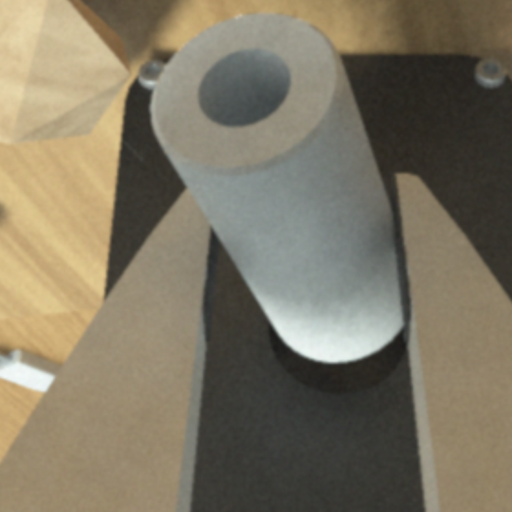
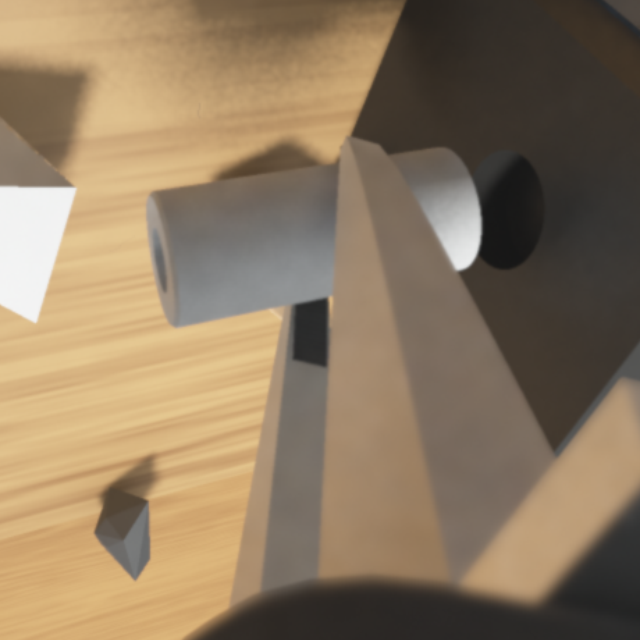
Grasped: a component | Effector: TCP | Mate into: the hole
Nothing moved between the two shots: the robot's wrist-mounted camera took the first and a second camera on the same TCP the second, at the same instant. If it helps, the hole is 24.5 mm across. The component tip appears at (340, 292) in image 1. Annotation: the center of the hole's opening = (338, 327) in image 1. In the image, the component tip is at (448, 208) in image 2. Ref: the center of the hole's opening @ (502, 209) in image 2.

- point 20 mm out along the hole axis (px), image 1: (341, 274)
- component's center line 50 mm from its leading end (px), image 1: (259, 119)
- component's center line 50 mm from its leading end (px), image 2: (198, 253)
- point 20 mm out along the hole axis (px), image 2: (421, 208)
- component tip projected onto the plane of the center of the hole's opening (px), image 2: (502, 209)
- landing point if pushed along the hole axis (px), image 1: (338, 327)
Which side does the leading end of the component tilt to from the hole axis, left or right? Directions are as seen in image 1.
right
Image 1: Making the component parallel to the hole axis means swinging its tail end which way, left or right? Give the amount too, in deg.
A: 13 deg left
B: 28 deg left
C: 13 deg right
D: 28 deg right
C
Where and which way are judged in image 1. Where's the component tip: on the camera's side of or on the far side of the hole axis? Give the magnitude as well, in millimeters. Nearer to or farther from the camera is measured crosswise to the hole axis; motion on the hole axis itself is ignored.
0 mm
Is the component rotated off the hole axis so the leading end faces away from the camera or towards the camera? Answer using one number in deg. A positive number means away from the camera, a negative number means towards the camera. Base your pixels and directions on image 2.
-8
